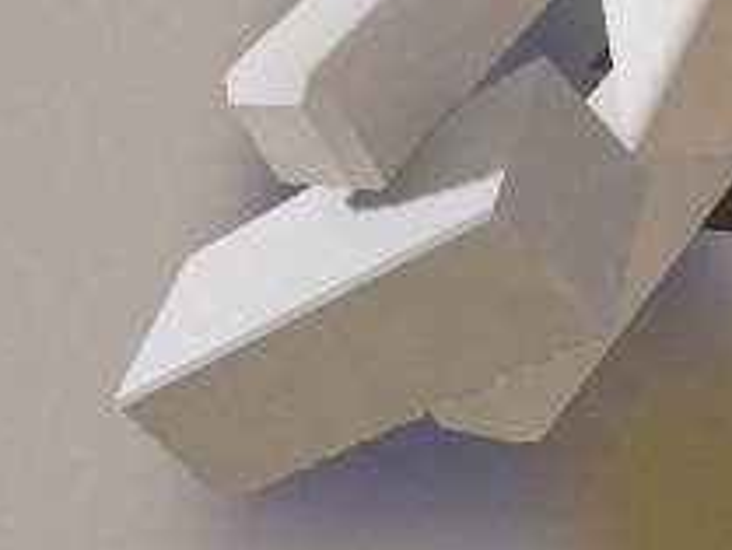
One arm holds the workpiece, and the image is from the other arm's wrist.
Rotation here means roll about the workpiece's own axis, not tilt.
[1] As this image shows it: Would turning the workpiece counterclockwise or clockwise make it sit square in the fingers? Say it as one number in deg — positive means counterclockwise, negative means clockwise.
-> -14
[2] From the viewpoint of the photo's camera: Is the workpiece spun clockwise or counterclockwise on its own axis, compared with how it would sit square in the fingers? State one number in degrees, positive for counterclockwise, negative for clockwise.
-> 14
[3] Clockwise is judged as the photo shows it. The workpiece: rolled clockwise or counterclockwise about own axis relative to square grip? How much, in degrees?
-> counterclockwise, 14 degrees
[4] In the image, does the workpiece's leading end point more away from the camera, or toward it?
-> toward
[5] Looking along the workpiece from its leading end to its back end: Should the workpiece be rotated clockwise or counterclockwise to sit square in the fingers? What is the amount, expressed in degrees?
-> clockwise, 14 degrees
